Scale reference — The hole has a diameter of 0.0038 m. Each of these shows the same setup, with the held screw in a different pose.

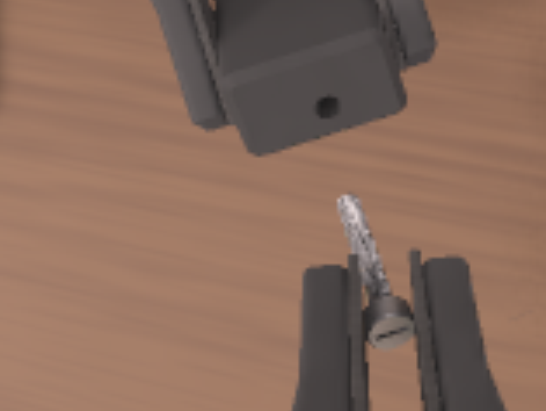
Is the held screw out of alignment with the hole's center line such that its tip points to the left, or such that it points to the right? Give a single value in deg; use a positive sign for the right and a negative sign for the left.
-4.3
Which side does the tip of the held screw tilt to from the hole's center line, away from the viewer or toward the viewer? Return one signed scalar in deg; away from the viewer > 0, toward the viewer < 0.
-1.7

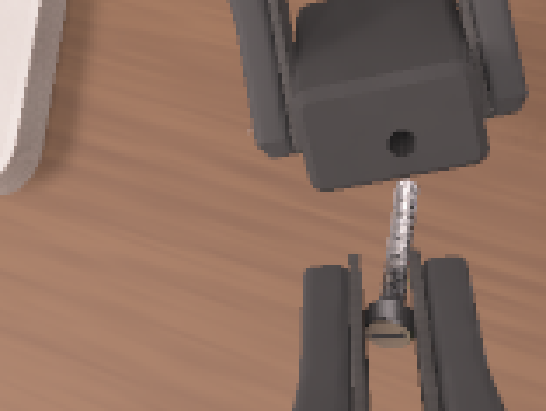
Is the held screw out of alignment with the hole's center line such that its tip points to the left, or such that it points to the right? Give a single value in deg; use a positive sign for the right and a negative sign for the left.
11.4
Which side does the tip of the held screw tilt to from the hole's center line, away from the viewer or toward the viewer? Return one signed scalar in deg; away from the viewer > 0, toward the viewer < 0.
-17.1

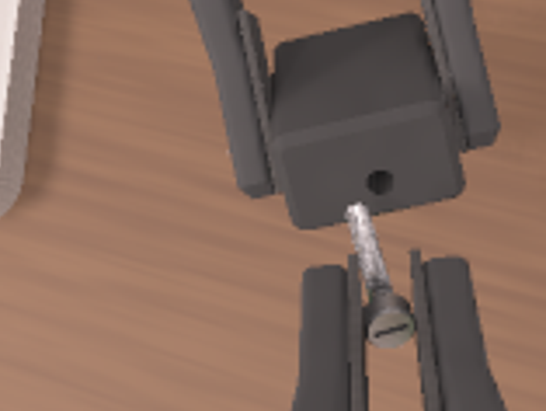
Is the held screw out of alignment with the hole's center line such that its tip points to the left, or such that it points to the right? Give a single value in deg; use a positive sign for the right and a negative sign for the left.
-6.2
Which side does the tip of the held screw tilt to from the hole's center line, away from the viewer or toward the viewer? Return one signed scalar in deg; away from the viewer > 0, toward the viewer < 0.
-3.7

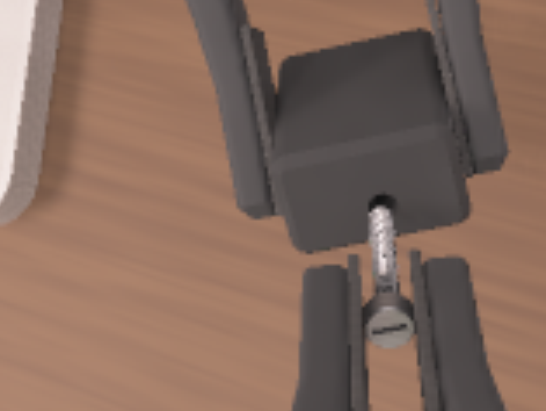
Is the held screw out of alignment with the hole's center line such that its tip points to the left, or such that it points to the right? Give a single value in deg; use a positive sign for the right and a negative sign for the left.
0.0
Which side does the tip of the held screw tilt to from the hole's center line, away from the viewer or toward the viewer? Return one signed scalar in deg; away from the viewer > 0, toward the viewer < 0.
-0.1

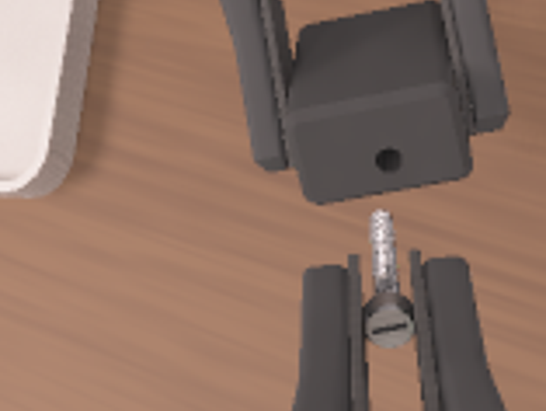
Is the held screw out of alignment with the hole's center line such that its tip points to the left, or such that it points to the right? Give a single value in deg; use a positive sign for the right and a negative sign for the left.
-2.3
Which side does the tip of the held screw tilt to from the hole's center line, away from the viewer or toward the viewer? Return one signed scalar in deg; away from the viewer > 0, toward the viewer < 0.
0.7

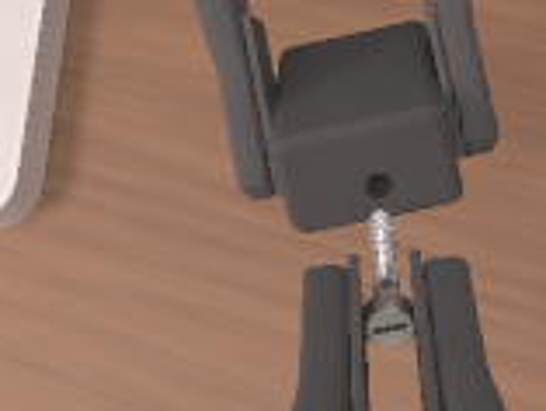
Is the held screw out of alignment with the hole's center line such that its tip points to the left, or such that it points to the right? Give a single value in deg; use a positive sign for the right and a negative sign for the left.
0.0
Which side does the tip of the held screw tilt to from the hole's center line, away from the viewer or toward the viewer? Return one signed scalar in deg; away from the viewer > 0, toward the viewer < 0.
0.0

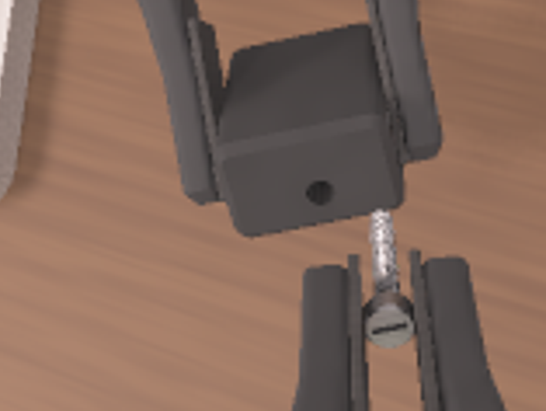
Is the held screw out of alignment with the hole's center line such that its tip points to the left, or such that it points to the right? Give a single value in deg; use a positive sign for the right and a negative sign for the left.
-0.2
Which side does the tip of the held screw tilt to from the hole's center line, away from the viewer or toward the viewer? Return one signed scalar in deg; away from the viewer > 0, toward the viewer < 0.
1.9

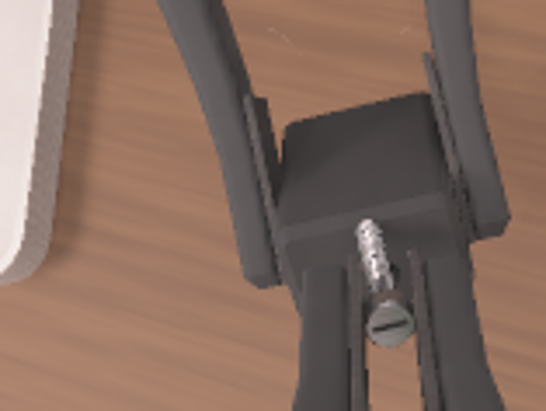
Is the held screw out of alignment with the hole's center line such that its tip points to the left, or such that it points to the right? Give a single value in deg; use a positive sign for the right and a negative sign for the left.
-5.2
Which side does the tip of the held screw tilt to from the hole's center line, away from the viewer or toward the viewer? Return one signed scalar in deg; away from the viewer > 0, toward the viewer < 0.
4.4
